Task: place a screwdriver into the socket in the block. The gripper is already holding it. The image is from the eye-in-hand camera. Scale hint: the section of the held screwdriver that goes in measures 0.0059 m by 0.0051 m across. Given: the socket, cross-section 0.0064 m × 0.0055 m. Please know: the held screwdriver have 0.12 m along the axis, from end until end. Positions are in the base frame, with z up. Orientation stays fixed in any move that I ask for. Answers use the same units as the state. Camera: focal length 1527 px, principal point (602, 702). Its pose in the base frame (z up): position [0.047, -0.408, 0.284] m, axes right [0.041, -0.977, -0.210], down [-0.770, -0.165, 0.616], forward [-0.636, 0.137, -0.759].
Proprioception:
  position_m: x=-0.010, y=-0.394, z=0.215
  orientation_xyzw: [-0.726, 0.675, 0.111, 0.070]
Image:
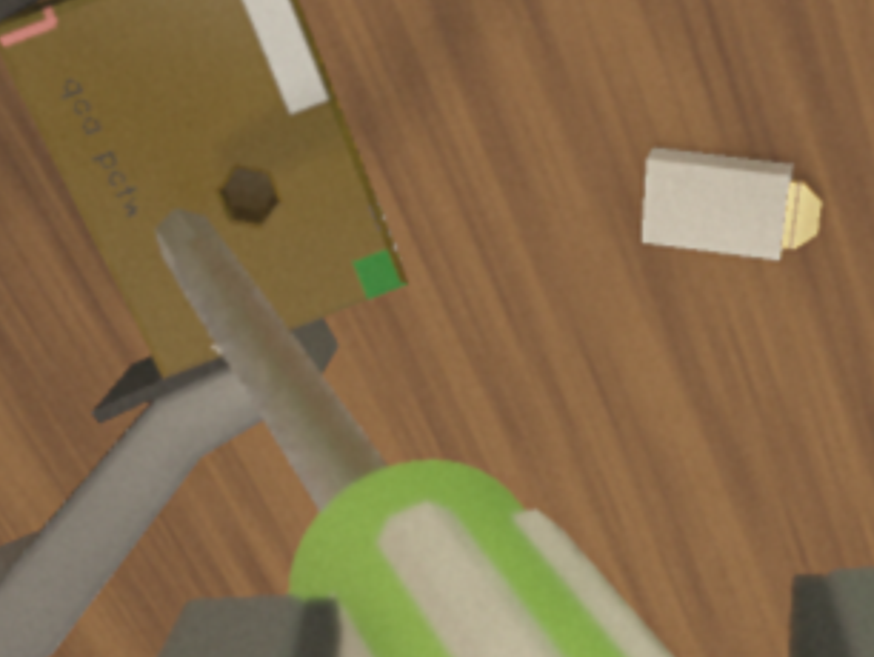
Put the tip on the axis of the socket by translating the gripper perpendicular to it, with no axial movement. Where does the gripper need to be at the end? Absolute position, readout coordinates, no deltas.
x=-0.009, y=-0.400, z=0.212
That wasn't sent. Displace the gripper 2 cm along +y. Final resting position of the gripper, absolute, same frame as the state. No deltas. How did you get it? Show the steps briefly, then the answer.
Now at x=-0.010, y=-0.394, z=0.215
Move by x=0.000, y=0.020, z=0.000
x: -0.010 + 0.000 = -0.010
y: -0.394 + 0.020 = -0.374
z: 0.215 + 0.000 = 0.215
Answer: x=-0.010, y=-0.374, z=0.215
